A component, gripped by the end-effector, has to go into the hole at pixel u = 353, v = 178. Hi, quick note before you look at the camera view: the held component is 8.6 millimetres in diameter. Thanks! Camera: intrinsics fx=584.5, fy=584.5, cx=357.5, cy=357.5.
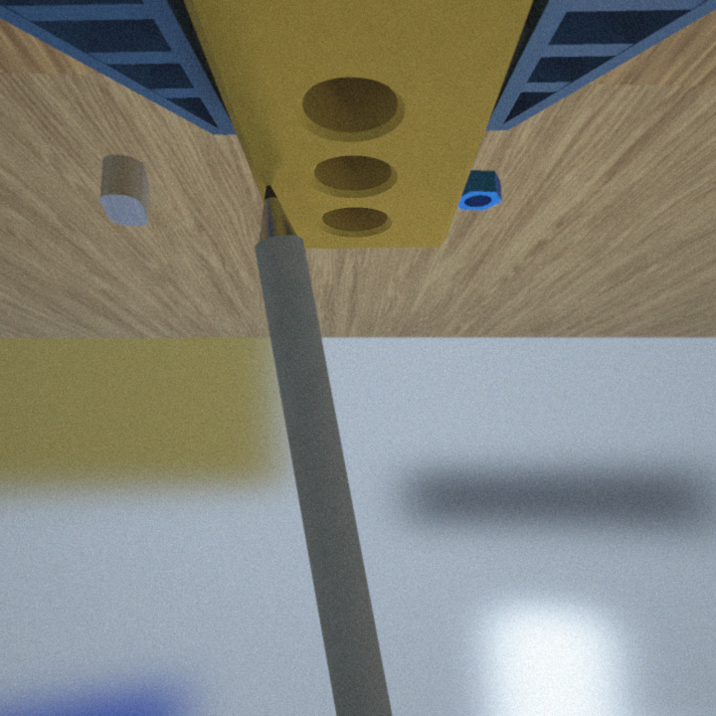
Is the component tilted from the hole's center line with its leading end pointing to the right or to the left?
left
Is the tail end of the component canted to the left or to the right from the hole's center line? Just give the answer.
right
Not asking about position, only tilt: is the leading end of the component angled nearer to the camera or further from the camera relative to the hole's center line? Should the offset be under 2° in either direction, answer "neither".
neither
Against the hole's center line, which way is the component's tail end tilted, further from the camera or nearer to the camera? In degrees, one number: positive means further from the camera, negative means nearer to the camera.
+1
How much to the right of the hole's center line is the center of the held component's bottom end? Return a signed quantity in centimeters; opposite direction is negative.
-1.5
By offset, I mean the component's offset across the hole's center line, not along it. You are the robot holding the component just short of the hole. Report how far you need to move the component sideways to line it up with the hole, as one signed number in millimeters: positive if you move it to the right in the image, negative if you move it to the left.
+15 mm
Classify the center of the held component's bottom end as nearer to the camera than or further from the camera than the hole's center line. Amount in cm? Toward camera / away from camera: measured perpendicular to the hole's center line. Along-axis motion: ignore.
further, 0.3 cm
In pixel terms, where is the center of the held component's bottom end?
(268, 186)
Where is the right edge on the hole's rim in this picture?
(391, 179)
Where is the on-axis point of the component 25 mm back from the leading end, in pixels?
(292, 321)
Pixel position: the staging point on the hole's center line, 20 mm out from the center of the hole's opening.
(354, 288)
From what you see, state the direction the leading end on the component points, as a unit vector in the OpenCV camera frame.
[-0.19, -0.97, 0.14]
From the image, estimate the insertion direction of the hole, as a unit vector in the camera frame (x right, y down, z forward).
[-0.01, -0.98, 0.17]
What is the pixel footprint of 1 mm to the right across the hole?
5.7
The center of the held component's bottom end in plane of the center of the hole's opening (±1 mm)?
yes
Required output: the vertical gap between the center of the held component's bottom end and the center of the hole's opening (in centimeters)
0.0 cm
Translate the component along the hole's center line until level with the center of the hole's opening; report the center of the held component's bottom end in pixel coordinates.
(268, 185)
